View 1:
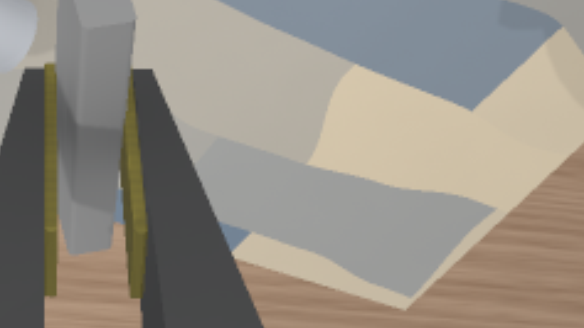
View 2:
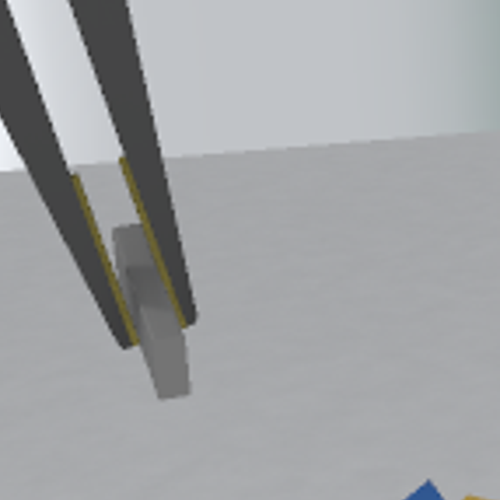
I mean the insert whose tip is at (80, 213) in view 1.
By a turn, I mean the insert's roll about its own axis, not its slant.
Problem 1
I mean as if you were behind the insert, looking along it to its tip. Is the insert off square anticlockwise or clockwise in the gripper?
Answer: anticlockwise
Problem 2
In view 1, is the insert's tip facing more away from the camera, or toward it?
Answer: away
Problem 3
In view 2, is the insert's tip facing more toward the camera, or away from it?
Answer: toward
